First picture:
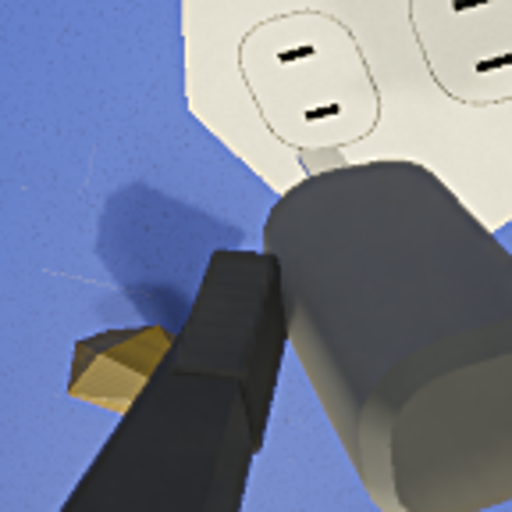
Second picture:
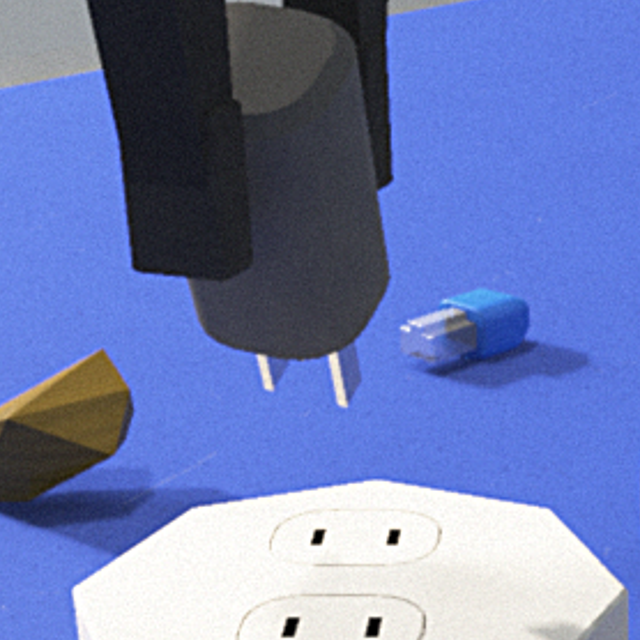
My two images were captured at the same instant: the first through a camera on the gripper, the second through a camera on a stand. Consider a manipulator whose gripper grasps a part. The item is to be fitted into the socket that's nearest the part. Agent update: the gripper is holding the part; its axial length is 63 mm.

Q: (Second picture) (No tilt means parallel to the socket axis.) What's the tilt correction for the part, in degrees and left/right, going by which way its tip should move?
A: 6° left
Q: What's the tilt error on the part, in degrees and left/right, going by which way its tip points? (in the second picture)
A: 6° right
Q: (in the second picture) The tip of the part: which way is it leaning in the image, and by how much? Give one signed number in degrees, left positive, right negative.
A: -6°
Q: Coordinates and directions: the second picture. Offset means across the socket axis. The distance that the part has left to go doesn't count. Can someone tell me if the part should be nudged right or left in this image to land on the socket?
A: It should be nudged right.
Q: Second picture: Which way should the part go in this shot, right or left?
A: It should go right.
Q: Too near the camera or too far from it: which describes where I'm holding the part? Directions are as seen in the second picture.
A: Too near the camera.
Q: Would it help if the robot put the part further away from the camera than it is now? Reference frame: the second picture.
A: Yes
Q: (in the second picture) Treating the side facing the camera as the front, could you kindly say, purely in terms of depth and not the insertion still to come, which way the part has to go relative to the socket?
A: Toward the back
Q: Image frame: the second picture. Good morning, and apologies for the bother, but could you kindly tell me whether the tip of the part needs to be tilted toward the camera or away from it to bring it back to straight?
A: Toward
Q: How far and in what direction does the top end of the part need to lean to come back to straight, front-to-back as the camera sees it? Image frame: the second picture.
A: 25° away from the camera
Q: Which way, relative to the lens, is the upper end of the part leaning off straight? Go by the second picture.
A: Toward the lens
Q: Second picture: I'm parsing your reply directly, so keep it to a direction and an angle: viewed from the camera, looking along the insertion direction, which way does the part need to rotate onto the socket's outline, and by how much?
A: counterclockwise 19°
